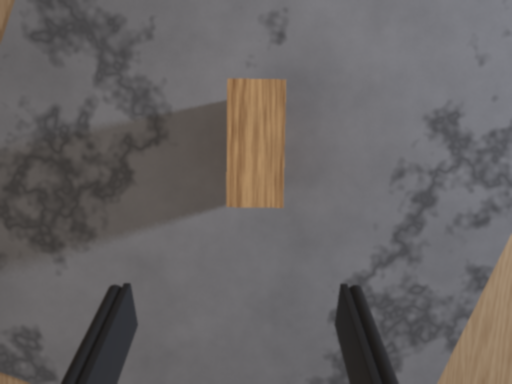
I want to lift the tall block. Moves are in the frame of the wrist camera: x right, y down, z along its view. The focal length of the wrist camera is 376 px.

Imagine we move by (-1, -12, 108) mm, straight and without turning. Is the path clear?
Yes

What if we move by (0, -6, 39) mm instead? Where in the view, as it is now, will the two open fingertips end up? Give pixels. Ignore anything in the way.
(167, 258) and (315, 258)

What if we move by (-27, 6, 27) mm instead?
(84, 298) and (246, 299)
